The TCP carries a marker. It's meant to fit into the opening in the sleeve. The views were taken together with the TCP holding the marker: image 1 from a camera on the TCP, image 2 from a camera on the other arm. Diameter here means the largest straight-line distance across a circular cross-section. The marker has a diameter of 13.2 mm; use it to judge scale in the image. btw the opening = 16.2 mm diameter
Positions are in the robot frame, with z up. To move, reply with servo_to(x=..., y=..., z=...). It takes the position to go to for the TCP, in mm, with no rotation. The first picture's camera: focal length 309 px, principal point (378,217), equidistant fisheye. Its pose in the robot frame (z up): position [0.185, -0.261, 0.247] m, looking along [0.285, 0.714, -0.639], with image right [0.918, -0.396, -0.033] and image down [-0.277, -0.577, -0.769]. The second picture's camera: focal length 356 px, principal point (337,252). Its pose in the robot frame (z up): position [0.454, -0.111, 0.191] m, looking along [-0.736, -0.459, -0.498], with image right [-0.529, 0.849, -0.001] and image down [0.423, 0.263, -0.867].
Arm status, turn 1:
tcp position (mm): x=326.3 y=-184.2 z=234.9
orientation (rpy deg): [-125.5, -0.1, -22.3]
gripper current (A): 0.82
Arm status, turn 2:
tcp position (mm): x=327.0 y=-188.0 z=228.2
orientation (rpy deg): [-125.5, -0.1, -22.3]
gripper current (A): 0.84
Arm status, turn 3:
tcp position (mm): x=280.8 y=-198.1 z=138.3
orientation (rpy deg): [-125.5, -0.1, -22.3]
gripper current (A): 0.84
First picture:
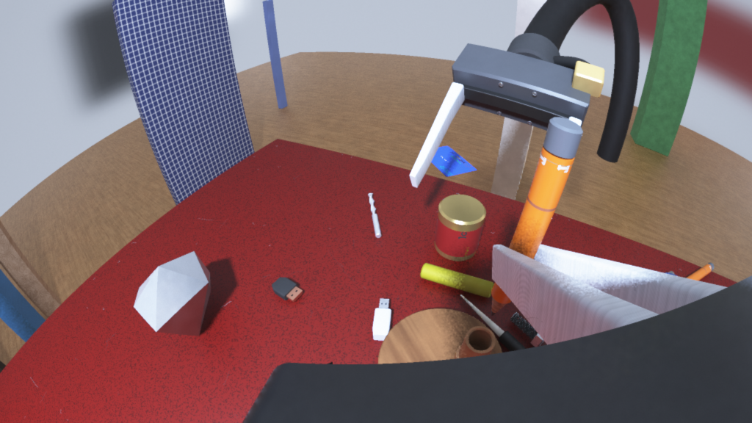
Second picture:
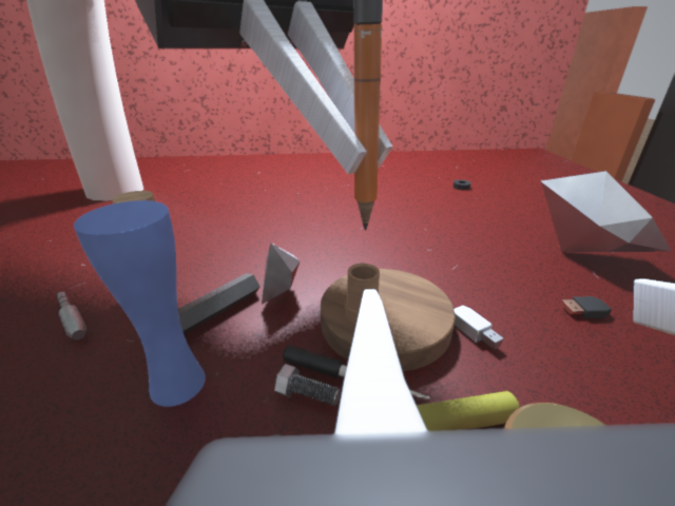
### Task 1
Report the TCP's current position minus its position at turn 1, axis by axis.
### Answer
x=-45.5 y=-13.9 z=-96.6
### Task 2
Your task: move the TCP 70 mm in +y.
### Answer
servo_to(x=280.8, y=-128.1, z=138.3)
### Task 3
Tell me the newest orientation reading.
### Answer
[-125.5, -0.1, -22.3]
